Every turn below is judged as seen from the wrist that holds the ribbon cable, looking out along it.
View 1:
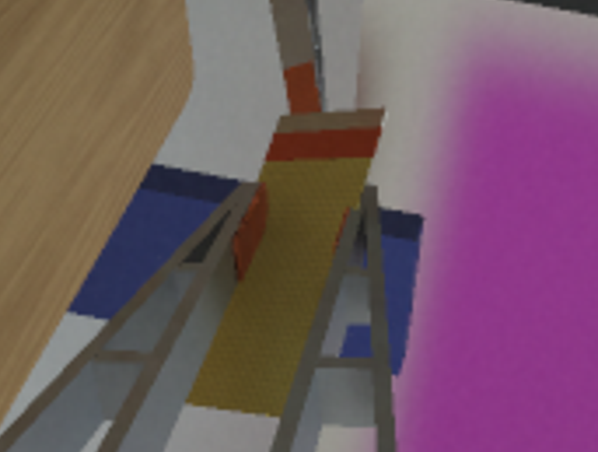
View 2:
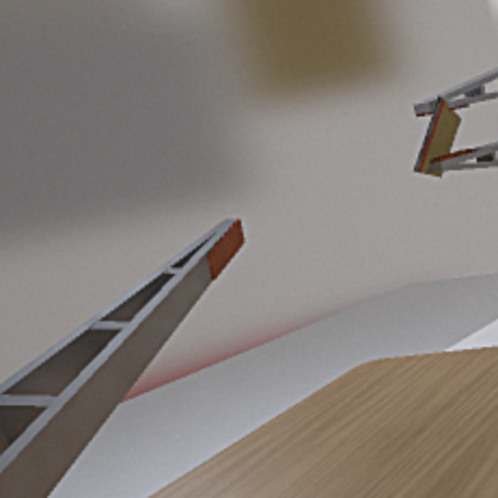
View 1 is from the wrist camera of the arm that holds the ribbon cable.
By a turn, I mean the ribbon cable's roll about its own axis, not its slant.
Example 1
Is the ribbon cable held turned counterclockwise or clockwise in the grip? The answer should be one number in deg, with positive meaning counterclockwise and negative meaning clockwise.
29
